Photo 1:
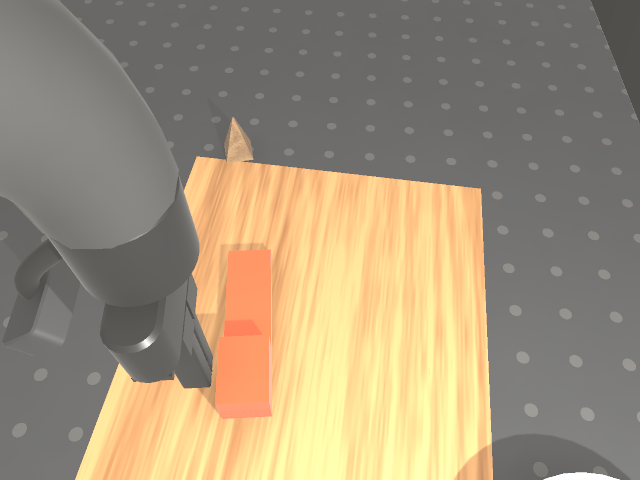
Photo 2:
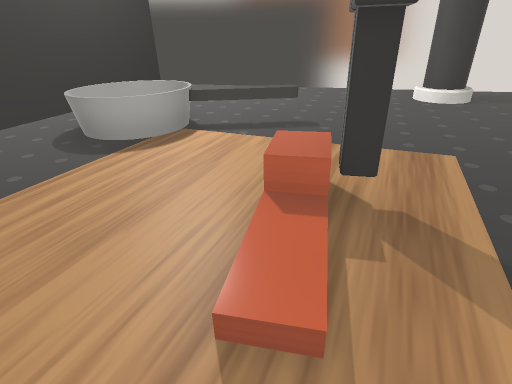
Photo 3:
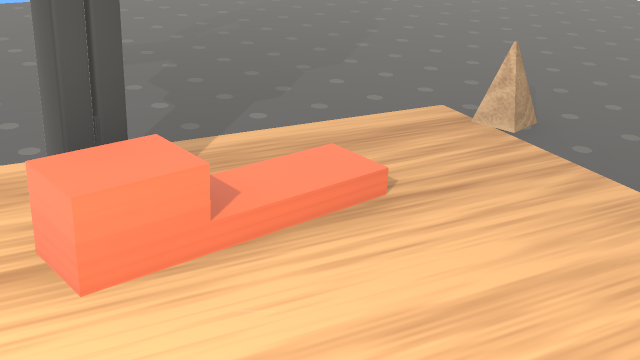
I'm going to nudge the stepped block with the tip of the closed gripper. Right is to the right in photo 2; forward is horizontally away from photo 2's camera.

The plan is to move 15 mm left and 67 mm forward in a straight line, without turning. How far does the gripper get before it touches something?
About 16 mm
